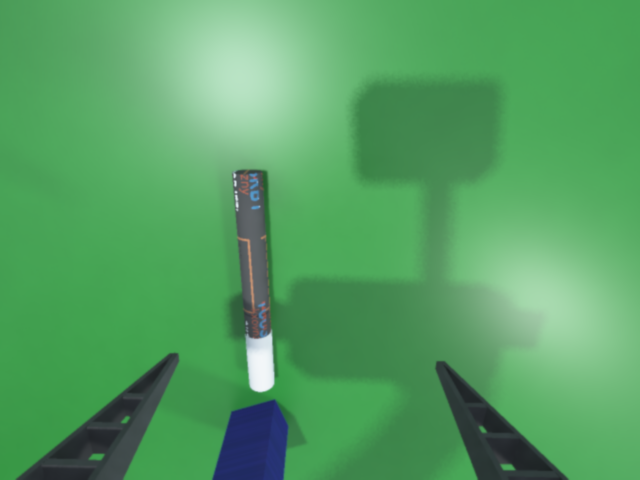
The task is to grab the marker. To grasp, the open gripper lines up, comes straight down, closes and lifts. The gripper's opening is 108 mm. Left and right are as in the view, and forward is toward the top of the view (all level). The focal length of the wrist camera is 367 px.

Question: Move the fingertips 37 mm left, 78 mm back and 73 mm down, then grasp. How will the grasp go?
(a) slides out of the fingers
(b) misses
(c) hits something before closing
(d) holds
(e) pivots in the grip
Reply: b

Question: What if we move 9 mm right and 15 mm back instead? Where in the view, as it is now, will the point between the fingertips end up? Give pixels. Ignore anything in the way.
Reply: (328, 389)

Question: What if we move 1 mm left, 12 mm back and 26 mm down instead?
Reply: (307, 346)
